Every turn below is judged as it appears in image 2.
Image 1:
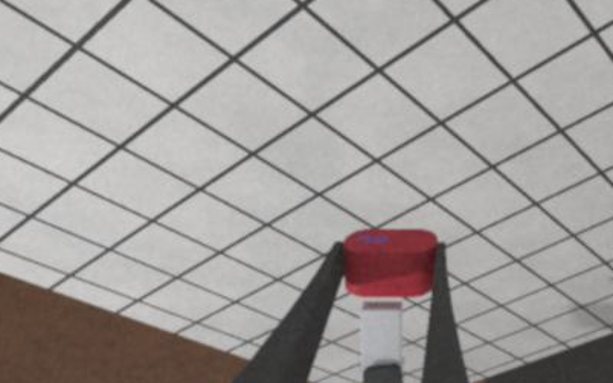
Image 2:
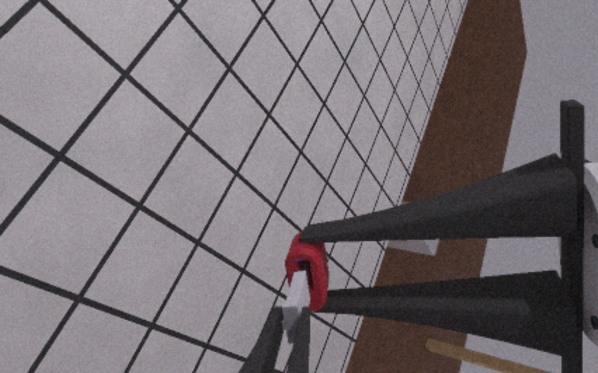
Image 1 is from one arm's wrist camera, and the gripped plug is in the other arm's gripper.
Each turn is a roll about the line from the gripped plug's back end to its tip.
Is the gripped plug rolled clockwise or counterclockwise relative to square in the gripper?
Counterclockwise
